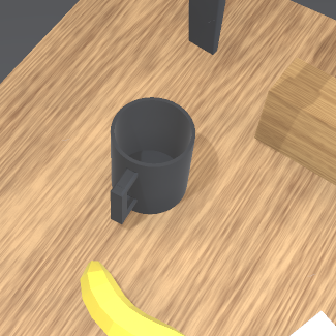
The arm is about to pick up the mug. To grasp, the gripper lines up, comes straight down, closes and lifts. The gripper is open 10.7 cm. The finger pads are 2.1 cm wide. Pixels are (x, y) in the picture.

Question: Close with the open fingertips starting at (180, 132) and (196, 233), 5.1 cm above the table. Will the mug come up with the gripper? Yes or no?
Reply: No
